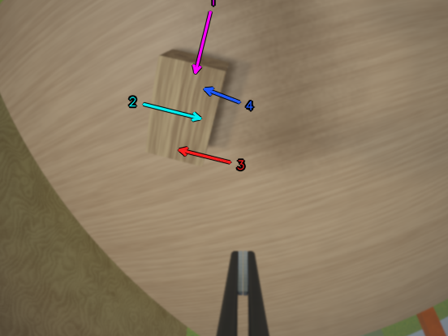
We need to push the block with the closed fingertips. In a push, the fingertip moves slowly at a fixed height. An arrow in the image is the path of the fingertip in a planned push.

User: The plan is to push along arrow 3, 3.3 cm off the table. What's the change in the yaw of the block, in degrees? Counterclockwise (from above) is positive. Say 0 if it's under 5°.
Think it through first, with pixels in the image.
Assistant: The push goes from (229, 162) to (179, 149).
In the image, it goes mostly left.
The center of mass is at (186, 106). Projected to the push's height, it's at (184, 110).
The push's line passes below the center of mass.
Pushing left, below the center of mass, turns it clockwise.
Answer: -25
